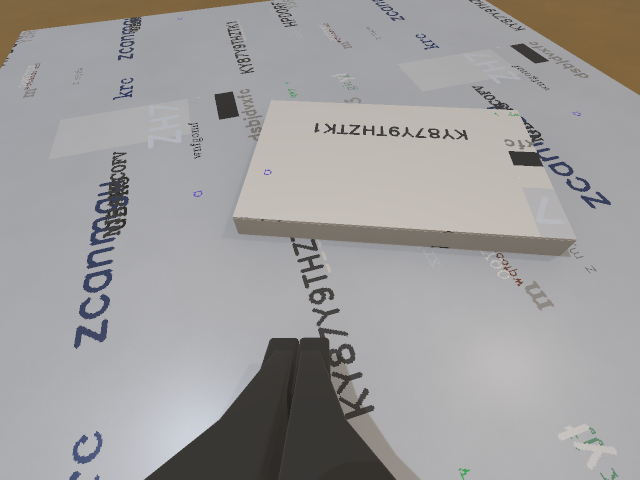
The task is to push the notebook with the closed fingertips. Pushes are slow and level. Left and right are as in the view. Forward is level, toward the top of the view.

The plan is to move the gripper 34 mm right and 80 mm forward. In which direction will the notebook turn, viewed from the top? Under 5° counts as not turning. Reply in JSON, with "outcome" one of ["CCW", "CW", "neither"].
{"outcome": "neither"}

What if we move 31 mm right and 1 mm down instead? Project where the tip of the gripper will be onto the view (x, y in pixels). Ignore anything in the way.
[395, 365]

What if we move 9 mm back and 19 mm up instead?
[293, 381]
